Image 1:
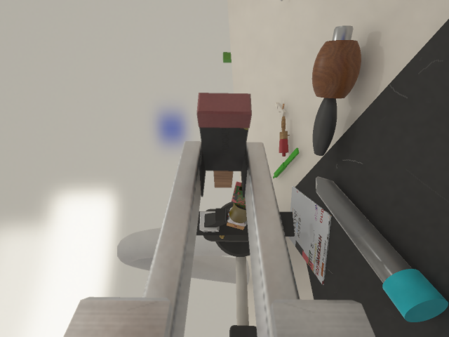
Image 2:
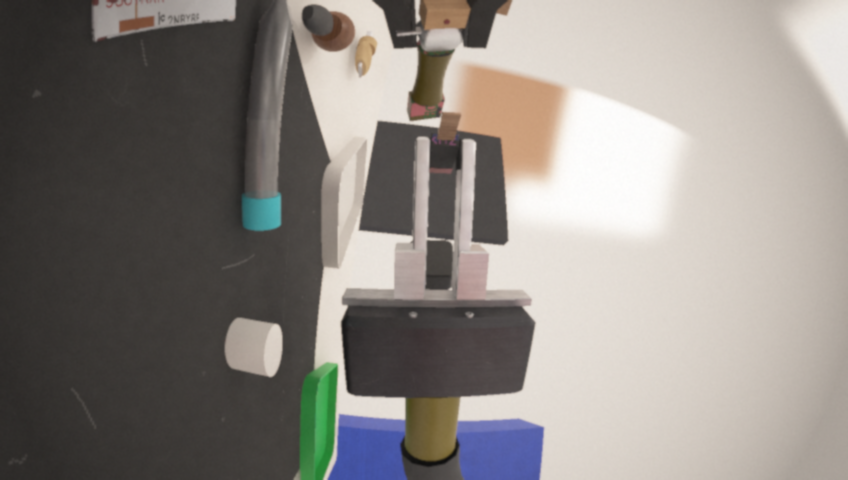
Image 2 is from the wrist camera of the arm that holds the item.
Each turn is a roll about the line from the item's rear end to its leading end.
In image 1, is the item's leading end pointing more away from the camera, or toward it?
toward
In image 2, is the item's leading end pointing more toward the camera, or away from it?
away
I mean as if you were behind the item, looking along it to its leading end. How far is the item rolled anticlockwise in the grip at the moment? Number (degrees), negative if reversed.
+13.0
